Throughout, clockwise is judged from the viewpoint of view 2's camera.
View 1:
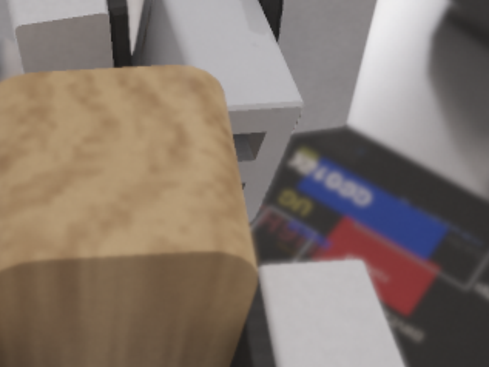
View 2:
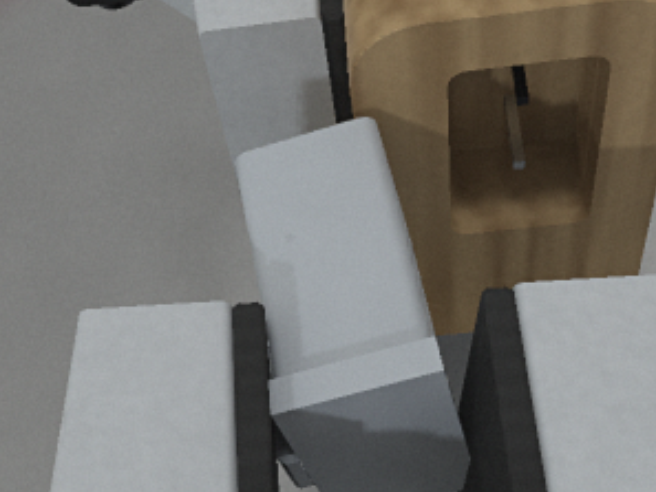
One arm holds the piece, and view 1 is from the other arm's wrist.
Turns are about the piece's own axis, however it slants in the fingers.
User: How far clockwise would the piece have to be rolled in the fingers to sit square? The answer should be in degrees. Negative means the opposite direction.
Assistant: 12.4
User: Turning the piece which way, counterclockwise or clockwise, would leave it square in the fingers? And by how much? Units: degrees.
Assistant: 12.4 degrees clockwise
